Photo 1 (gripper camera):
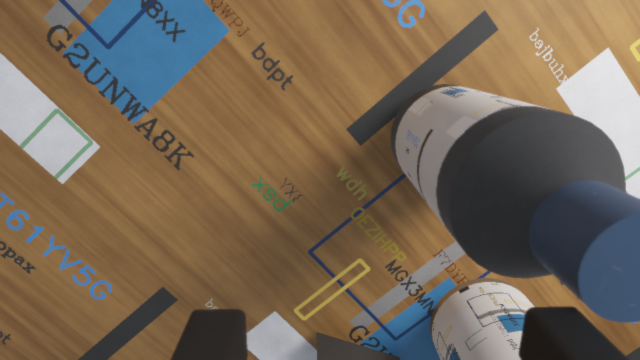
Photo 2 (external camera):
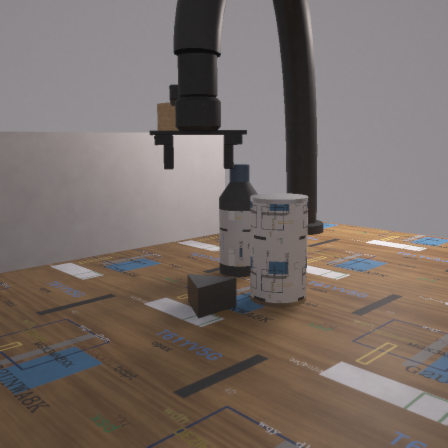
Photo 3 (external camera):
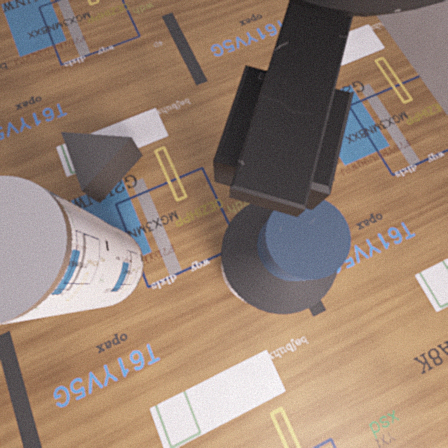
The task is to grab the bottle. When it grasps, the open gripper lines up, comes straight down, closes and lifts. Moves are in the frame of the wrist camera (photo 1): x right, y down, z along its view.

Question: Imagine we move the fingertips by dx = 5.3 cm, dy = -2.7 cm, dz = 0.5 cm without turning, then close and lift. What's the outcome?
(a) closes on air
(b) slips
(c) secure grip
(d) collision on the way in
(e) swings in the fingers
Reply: c

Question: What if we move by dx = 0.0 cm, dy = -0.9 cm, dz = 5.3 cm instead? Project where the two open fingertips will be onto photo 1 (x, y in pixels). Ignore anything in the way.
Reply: [272, 256] and [452, 256]

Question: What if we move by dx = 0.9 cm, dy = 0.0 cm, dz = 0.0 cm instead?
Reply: [284, 332] and [555, 330]

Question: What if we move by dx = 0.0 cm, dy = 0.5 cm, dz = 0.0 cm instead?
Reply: [247, 353] and [519, 351]

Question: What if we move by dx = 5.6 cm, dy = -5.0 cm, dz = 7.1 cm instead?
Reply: [413, 148] and [573, 148]

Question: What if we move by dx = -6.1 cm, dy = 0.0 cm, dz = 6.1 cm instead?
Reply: [115, 276] and [289, 275]

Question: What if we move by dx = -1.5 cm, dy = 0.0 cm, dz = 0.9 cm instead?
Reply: [198, 320] and [448, 318]

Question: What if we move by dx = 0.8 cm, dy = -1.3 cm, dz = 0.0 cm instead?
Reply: [279, 280] and [550, 279]
